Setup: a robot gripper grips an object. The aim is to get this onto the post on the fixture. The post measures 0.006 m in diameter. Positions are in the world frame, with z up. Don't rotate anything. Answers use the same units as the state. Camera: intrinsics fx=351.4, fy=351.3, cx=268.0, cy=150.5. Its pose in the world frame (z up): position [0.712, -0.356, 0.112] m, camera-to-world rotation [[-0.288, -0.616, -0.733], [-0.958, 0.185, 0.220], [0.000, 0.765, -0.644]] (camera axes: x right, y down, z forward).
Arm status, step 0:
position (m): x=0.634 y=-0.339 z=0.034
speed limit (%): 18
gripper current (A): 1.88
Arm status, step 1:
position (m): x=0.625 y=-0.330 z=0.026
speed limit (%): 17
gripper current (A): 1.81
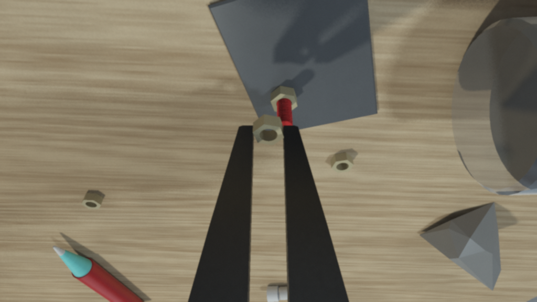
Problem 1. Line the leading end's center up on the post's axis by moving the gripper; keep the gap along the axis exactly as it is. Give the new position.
x=0.617 y=-0.334 z=0.026

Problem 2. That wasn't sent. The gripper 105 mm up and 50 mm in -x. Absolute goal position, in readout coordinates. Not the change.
x=0.575 y=-0.330 z=0.131

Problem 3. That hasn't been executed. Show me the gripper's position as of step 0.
x=0.634 y=-0.339 z=0.034
